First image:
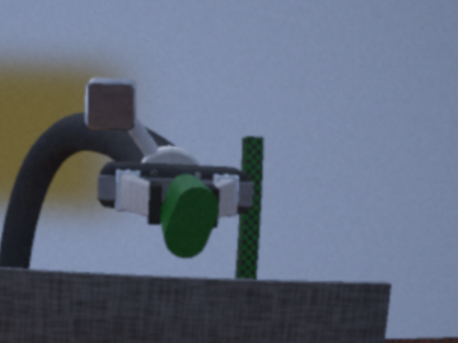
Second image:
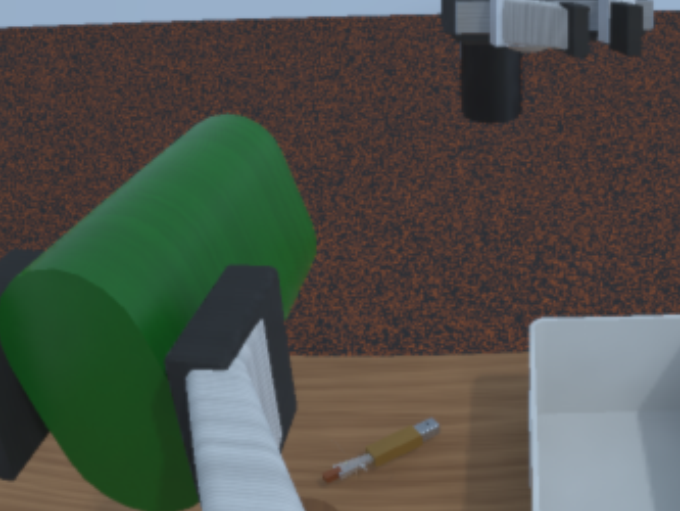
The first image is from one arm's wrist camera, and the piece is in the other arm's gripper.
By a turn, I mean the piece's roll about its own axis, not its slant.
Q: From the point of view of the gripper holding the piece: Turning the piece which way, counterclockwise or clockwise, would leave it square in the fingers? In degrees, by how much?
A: 18 degrees clockwise

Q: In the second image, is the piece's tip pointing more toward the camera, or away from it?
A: away

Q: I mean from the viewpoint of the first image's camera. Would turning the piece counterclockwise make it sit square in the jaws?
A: yes
